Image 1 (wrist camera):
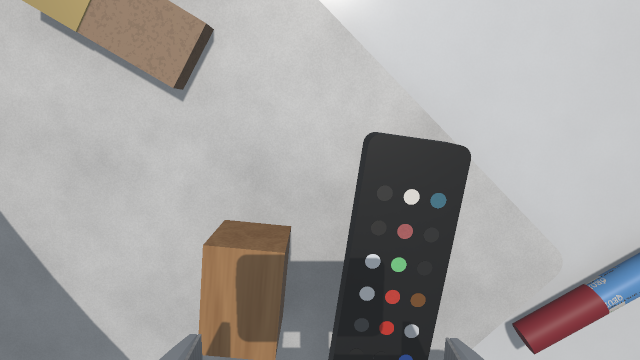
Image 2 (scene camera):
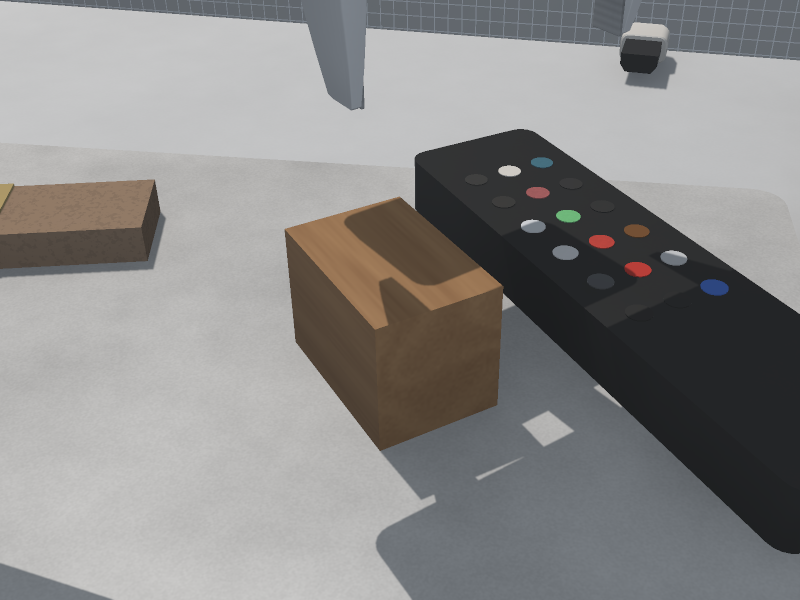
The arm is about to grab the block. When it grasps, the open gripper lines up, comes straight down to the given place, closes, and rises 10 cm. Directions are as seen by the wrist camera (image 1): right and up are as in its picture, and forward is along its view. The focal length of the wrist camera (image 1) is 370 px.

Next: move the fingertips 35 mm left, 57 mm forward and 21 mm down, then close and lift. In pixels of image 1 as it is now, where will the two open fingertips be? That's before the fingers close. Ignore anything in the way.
(165, 338) and (327, 340)

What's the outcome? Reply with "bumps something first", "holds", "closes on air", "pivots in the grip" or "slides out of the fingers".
holds

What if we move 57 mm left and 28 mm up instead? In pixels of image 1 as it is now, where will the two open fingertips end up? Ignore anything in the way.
(18, 258) and (261, 261)

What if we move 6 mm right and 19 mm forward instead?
(236, 323) and (444, 326)
